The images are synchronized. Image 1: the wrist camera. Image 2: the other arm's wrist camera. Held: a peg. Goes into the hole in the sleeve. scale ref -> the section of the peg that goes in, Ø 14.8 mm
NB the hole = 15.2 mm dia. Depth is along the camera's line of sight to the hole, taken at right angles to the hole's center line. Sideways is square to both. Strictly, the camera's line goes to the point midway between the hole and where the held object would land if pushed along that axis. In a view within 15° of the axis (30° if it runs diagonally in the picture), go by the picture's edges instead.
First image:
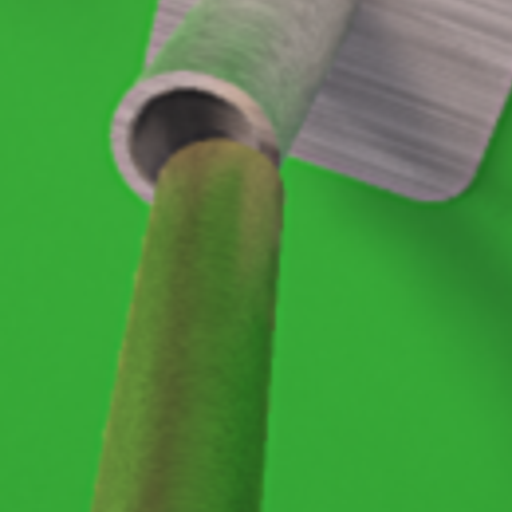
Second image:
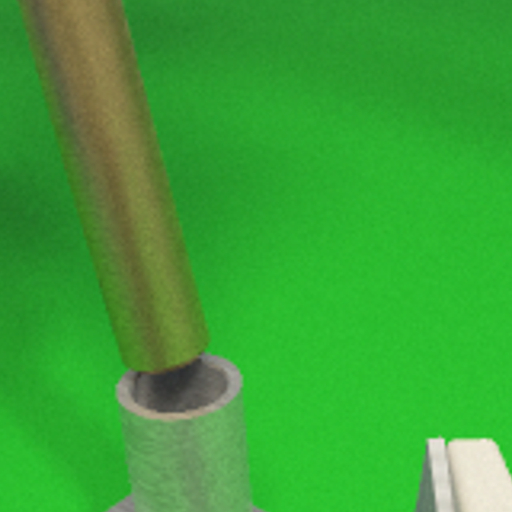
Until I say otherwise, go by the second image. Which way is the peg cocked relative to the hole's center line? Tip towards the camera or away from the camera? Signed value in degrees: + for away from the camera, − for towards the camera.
-7
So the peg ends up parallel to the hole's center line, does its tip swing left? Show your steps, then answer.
Tip at (168, 355)
50 mm back along its center line: (84, 55)
If it were straight, that would be at (134, 54)
The difference has a component of 51.4 px left
At about 6.93 px/mm, that's 51.4 / 6.93 = 7.4 mm
Its rear end leans asin(7.4 / 50) = 9° that way, so its tip points right
So: yes
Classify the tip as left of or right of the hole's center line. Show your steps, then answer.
Tip at (168, 355), hole at (178, 384)
Gap along the axis ≈ 2.4 mm
Pushed straight in, it lands at (169, 368)
Its miss has a component of 7.4 px left
Scale that way ≈ 6.22 px/mm
Offset = 7.4 / 6.22 = 1.2 mm
So: left
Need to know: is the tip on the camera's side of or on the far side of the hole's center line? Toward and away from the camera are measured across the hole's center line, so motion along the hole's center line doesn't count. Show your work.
The second image: tip at (168, 355), hole at (178, 384)
The first image: tip at (221, 189), hole at (193, 149)
Let g be the gap along the axis, d the offset away from the second image's camera, and s the offset to the right in the second image
s ≈ -1.2 mm
In the second image it looks 4.8 mm out along the axis: 0.85 g + 0.53 d = 4.8
In the first image it looks 5.1 mm across the axis (right is positive): 0.89 d - 0.46 s = 5.1
Solving: g = 2.5 mm, d = 5.1 mm
So: far side
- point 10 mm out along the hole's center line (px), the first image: (167, 192)
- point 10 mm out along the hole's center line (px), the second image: (172, 329)
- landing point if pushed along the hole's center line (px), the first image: (226, 178)
